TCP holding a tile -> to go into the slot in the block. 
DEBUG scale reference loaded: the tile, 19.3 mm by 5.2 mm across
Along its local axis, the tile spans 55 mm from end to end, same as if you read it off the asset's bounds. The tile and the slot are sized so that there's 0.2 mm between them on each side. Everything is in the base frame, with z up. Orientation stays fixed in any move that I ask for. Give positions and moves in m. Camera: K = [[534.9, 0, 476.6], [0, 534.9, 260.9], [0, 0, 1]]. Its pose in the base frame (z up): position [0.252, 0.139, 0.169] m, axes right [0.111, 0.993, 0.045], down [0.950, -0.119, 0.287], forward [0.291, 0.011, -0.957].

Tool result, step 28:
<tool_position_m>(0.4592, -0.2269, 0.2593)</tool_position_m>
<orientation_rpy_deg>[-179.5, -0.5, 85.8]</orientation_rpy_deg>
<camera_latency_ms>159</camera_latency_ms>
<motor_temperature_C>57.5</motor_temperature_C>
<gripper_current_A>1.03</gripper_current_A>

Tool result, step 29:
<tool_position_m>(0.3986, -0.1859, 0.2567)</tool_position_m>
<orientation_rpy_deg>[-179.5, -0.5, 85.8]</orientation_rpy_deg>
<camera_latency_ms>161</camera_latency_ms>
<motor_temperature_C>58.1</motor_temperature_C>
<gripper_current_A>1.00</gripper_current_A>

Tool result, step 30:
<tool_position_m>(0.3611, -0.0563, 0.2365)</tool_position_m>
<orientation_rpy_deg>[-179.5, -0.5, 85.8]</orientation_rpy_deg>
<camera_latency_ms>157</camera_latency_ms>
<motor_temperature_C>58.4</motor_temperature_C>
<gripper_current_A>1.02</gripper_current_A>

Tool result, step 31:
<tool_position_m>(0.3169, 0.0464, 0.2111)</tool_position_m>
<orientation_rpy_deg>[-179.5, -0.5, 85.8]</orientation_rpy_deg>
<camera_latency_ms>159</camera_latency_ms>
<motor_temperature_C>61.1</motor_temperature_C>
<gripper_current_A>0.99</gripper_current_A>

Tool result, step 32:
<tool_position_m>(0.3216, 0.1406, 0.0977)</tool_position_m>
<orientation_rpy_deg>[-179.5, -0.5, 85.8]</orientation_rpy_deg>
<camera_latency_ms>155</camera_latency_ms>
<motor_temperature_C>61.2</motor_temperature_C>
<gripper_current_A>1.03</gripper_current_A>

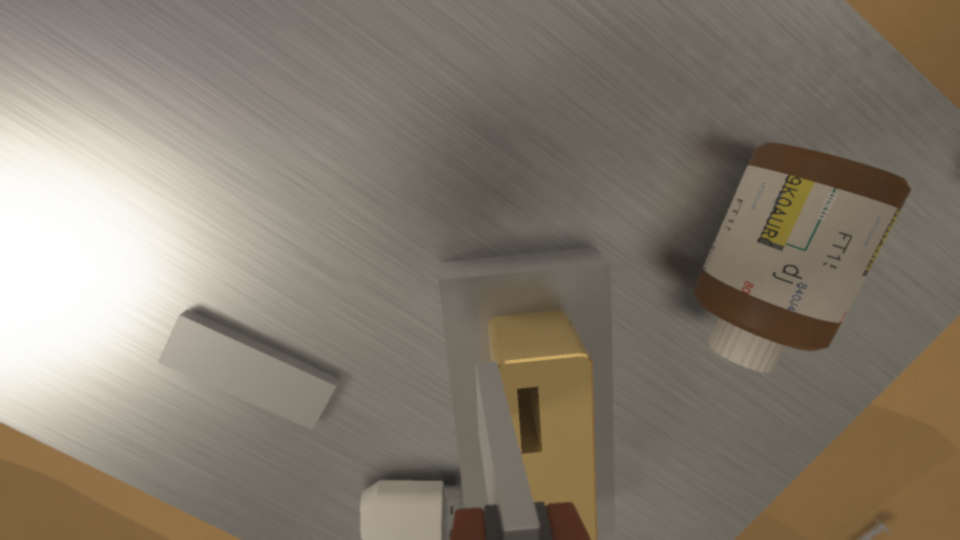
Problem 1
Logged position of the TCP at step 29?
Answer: (0.3986, -0.1859, 0.2567)

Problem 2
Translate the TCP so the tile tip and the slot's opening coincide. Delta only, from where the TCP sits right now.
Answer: (0.0112, 0.0103, -0.0047)
